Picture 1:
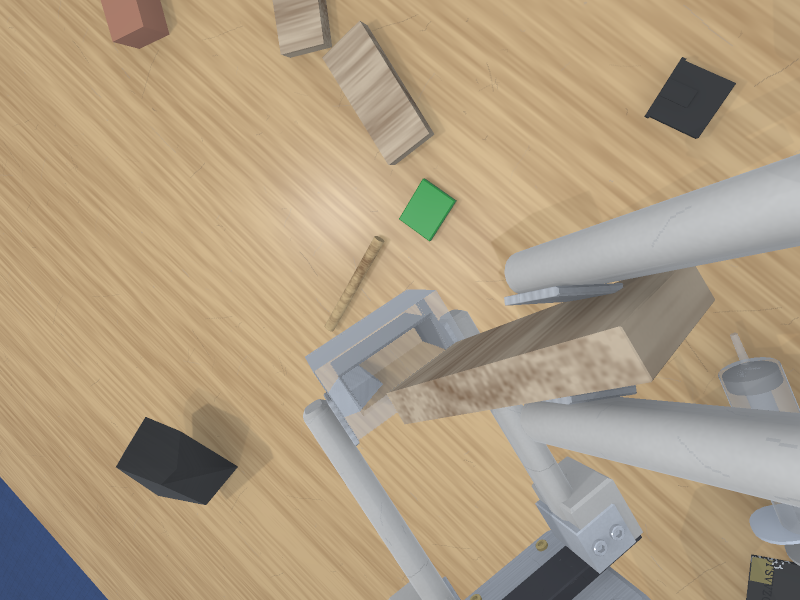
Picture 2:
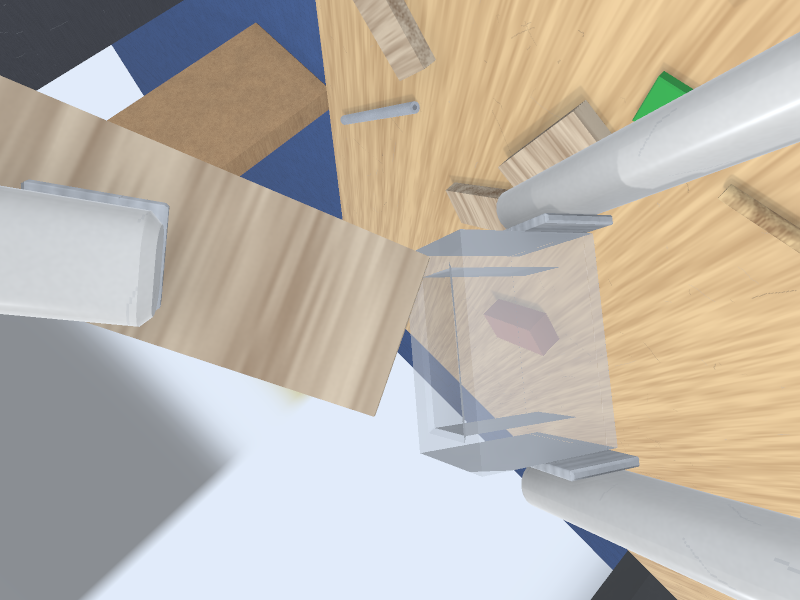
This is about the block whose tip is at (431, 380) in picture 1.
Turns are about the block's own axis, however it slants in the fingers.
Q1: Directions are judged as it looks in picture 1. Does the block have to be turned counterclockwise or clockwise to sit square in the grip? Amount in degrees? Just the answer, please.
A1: clockwise, 24 degrees

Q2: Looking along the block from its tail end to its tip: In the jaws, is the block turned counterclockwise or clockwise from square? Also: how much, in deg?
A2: counterclockwise, 24 degrees
